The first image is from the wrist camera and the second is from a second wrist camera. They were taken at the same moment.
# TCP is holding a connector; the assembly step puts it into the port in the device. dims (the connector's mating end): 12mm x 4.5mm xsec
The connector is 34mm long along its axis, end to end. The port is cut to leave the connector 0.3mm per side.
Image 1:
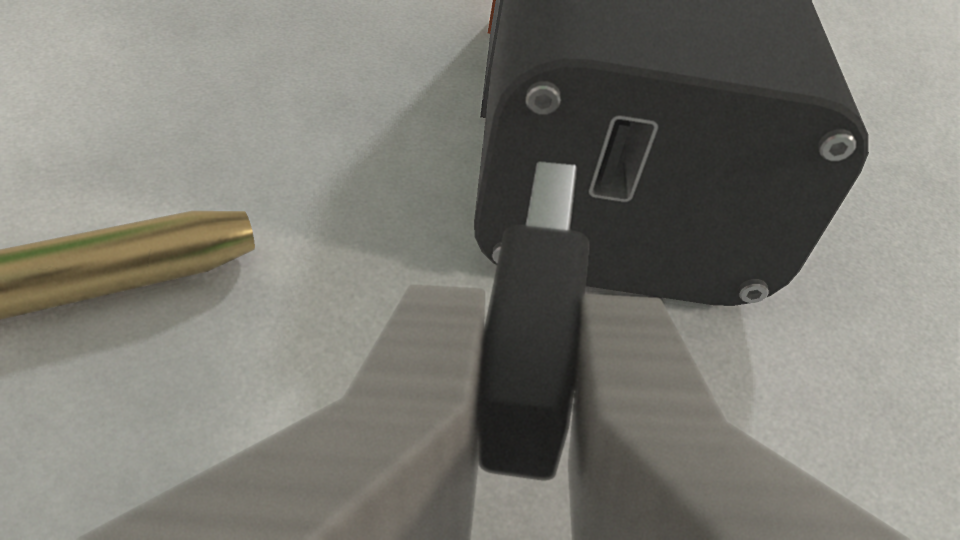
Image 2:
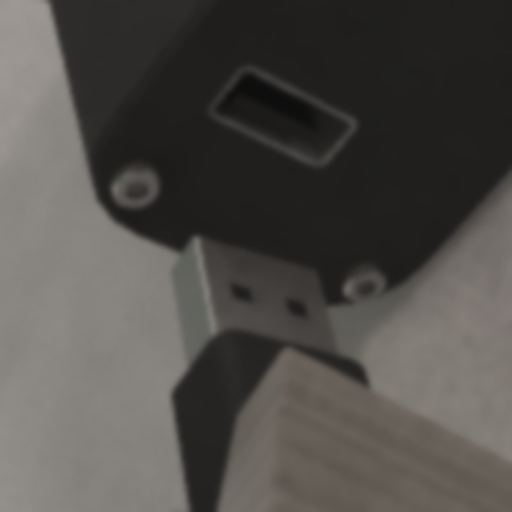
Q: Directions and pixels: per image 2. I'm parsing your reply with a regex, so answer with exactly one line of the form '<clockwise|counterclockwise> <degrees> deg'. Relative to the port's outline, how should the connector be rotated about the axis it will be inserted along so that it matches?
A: clockwise 8 deg

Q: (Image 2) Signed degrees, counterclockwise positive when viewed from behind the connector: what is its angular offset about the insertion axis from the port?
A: +8

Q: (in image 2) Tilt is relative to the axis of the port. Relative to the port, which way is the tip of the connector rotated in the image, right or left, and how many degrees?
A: Right, 5 degrees

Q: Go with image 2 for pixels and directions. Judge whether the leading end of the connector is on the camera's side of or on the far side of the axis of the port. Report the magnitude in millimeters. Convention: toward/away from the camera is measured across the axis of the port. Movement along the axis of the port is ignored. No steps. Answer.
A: Far side, 4.7 mm

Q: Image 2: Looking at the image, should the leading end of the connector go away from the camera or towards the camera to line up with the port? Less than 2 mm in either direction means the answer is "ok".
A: Towards
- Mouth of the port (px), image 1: (622, 160)
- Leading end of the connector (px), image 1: (553, 203)
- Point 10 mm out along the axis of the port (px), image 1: (626, 212)
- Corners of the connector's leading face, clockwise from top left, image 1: (537, 160), (576, 164), (568, 242), (531, 238)
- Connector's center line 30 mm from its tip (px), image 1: (524, 407)
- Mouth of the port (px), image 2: (284, 117)
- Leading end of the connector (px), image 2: (244, 270)
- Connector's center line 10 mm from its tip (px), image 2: (264, 358)
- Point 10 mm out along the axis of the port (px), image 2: (313, 186)
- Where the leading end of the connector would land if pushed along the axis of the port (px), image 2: (216, 187)
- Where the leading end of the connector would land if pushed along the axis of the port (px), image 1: (554, 144)
